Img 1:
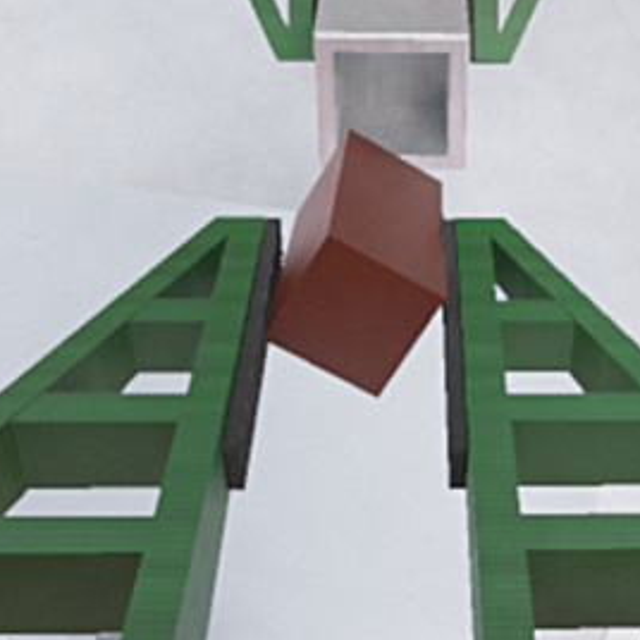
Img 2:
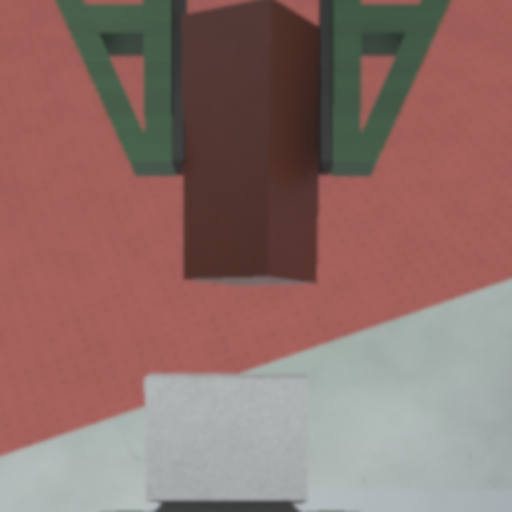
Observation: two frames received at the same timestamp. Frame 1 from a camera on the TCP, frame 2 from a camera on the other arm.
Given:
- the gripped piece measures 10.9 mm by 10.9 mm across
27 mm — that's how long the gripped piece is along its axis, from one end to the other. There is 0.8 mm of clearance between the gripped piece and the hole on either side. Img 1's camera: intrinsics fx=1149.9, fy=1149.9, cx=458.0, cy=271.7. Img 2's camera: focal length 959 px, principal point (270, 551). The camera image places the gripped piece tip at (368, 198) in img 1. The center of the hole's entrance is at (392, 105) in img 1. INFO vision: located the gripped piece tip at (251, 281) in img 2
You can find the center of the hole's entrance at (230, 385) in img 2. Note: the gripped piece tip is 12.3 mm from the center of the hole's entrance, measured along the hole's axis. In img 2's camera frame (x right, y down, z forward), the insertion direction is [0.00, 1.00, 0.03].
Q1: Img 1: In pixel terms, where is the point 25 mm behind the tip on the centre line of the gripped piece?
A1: (355, 309)

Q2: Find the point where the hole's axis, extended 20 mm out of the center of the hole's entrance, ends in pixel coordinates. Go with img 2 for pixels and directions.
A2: (229, 199)

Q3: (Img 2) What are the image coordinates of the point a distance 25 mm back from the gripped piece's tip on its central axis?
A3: (253, 40)

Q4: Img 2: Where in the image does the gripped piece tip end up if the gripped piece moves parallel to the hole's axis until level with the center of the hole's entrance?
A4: (251, 391)

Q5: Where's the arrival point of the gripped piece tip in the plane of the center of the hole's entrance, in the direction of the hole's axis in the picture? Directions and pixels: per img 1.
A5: (372, 140)

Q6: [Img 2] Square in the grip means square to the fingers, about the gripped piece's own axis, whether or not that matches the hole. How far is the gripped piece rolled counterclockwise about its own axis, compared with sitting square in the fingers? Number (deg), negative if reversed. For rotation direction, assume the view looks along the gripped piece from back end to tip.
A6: -31

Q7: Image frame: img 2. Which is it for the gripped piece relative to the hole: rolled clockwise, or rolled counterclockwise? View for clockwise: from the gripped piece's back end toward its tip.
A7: clockwise

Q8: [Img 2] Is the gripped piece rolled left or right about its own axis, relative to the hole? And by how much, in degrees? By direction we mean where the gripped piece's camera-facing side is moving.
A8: left, 31°

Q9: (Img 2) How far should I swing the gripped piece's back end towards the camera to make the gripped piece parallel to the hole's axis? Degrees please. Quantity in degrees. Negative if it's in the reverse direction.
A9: -10

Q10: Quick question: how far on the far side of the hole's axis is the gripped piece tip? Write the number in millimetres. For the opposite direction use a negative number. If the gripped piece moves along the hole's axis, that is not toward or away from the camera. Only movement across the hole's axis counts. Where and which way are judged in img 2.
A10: 4.2

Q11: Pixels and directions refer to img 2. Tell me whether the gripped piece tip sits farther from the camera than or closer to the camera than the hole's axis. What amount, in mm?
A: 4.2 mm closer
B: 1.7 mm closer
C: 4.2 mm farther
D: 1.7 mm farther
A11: C

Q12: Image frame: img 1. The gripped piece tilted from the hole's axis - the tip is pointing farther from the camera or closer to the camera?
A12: farther

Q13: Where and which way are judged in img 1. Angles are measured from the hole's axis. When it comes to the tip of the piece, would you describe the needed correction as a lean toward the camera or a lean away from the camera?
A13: Toward
